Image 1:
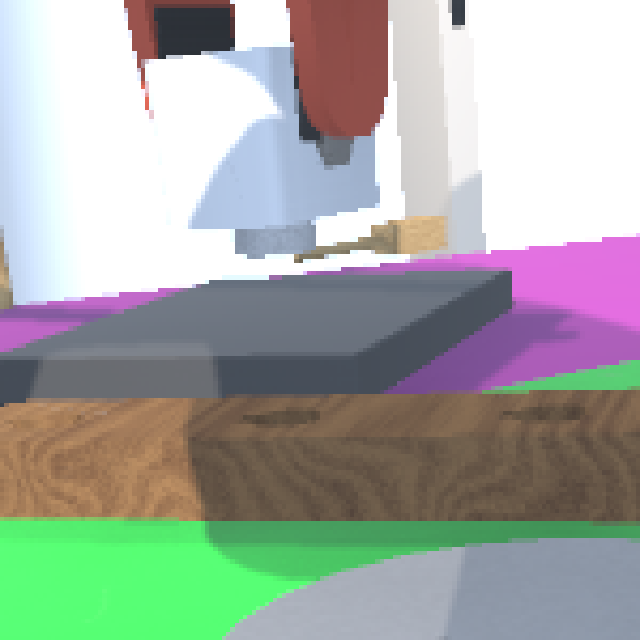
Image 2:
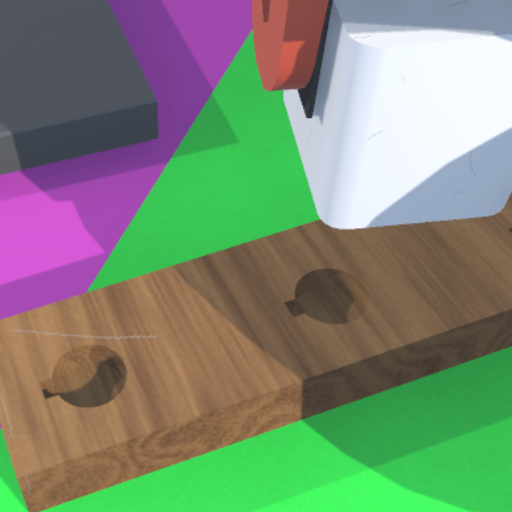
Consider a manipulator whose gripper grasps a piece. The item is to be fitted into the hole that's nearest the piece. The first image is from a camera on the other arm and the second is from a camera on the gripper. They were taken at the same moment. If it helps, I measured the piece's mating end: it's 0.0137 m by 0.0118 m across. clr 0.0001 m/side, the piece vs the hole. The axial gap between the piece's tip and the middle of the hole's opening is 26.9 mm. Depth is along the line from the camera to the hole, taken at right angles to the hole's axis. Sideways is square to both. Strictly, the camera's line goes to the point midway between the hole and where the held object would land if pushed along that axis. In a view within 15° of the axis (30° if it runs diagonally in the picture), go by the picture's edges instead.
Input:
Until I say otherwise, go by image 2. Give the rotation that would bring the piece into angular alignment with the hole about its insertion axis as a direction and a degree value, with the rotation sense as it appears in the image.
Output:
anticlockwise 17 deg

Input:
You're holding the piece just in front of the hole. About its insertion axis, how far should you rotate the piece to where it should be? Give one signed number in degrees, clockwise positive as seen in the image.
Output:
-17°

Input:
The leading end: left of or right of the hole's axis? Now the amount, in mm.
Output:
1.9 mm right

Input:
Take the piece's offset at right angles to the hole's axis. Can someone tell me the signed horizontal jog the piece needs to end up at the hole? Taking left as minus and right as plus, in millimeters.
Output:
-1.9 mm
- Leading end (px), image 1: [280, 252]
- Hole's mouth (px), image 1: [286, 417]
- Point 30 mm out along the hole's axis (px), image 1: [269, 233]
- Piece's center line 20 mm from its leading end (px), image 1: [266, 124]
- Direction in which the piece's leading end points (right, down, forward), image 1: [0.10, 0.98, 0.18]
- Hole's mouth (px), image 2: [331, 295]
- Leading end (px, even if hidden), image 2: [377, 174]
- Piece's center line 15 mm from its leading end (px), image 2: [400, 83]
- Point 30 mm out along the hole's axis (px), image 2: [366, 157]
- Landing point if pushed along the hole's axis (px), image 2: [343, 296]
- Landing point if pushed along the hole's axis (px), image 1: [295, 418]

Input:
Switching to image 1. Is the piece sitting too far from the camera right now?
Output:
No

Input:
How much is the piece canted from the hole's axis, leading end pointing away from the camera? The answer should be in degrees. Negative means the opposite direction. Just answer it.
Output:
-1

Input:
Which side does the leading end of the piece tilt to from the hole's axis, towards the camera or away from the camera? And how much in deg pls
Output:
1° towards
